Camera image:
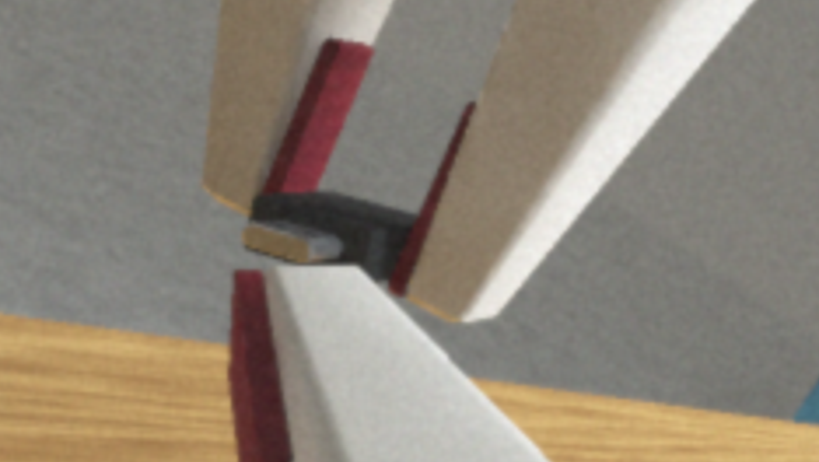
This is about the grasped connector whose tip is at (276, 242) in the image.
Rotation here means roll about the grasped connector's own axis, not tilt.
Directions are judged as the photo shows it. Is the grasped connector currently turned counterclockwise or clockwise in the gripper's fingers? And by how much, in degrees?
counterclockwise, 10°

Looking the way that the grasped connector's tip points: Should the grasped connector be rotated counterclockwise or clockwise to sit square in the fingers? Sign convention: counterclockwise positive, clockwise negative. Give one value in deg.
10

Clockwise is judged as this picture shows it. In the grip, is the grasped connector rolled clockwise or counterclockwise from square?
counterclockwise
